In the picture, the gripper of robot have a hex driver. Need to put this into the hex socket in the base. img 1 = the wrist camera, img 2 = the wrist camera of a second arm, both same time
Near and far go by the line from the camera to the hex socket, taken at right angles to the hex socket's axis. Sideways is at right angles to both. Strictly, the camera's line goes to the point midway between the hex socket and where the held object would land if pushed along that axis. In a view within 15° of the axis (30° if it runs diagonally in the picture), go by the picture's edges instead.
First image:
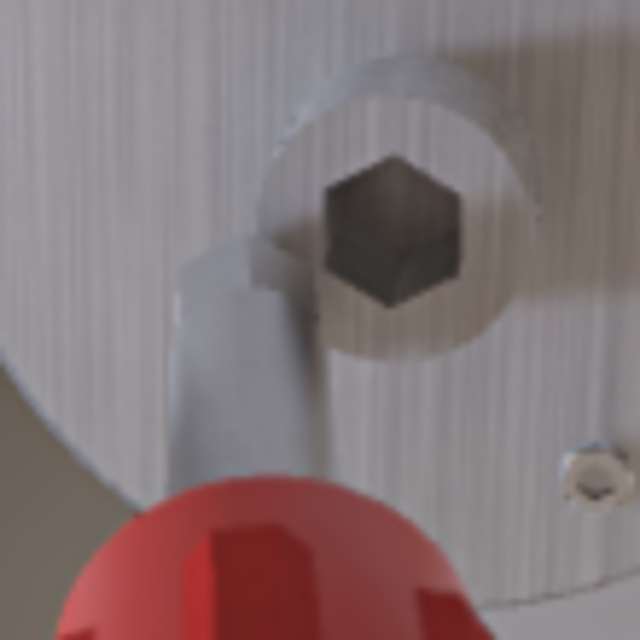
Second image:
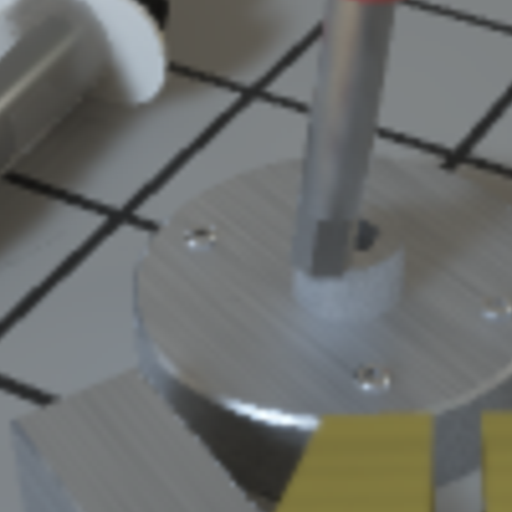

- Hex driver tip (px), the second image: (320, 266)
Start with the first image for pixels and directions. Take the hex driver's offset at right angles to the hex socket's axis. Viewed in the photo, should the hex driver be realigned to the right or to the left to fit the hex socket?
Right
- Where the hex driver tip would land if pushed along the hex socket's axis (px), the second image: (320, 272)
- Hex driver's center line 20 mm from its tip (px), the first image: (253, 436)
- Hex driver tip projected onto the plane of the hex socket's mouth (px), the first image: (248, 293)
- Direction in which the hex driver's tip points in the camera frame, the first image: [-0.02, -0.45, 0.89]
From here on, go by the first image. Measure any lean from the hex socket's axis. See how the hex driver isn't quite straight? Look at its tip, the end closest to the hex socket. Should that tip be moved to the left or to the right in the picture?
Right
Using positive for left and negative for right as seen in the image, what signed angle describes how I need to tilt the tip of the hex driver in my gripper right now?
-10°
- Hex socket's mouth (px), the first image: (391, 232)
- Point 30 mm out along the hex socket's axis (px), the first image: (325, 423)
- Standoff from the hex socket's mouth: 1 mm
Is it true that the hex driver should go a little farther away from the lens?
No
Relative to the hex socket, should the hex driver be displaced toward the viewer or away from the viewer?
Toward the viewer
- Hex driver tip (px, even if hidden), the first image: (245, 300)
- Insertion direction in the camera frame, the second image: [-0.01, 0.81, 0.59]
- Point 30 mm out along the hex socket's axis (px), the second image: (345, 52)
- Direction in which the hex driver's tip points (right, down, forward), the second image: [-0.15, 0.85, 0.50]
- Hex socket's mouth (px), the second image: (348, 234)
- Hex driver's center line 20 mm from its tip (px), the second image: (340, 138)
